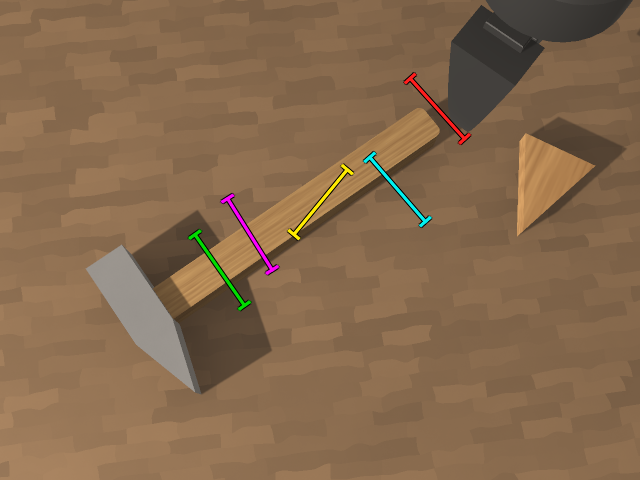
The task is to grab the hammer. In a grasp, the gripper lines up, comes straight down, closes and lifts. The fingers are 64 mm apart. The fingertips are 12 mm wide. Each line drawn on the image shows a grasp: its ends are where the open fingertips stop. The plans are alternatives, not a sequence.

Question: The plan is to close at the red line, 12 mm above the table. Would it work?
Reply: No.

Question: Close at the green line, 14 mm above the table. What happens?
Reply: It swings in the fingers, since they grip too far from its center of mass.
